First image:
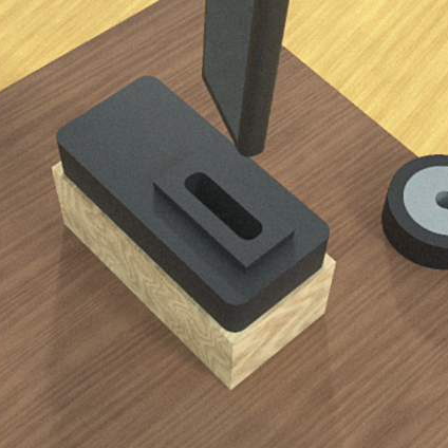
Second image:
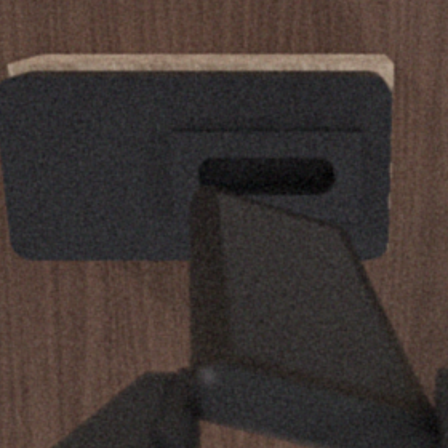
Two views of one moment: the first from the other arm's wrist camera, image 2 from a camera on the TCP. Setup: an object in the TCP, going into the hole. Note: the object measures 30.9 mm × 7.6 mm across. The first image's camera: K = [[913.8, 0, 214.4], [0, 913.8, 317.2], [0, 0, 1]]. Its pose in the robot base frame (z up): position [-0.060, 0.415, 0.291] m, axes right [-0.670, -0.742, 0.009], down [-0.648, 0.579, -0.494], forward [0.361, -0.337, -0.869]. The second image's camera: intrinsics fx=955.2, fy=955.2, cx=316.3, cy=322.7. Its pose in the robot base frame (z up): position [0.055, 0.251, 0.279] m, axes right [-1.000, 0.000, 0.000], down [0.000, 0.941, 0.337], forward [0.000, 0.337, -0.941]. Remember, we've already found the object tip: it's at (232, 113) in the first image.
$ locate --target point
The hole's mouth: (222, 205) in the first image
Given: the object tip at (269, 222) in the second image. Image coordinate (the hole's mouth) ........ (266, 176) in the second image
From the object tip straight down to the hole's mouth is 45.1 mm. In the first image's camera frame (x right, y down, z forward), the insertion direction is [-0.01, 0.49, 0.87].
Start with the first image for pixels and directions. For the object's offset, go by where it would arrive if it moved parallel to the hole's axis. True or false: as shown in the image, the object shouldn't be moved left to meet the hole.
False
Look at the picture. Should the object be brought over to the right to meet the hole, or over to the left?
left
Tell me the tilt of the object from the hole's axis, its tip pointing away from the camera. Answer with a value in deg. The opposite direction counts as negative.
8
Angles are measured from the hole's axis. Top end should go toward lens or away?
away
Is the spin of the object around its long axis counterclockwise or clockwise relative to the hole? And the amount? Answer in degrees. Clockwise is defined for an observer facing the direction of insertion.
19° clockwise
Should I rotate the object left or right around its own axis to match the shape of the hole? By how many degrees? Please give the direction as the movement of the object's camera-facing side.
19° right
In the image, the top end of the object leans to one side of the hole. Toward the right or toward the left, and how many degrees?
Toward the right, 2°
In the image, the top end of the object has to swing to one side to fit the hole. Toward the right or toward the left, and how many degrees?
Toward the left, 2°
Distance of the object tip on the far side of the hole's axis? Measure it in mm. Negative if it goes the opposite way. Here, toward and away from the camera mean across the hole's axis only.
-2.1
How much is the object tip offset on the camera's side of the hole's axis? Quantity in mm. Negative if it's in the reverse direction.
2.1
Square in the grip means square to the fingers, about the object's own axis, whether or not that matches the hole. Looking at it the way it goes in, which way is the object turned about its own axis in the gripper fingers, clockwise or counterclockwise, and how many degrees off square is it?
19° clockwise
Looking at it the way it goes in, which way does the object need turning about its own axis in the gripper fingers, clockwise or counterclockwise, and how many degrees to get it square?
19° counterclockwise
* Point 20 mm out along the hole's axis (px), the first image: (224, 165)
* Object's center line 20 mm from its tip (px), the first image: (237, 67)
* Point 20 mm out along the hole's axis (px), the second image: (262, 194)
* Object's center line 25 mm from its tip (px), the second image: (281, 267)
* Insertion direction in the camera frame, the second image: [0.00, -0.34, 0.94]
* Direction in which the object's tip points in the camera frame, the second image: [-0.12, -0.40, 0.91]
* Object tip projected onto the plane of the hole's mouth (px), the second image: (278, 176)
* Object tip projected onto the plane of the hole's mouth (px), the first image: (228, 211)
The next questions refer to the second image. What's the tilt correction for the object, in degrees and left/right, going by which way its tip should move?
7° right
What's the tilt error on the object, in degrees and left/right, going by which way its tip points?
7° left
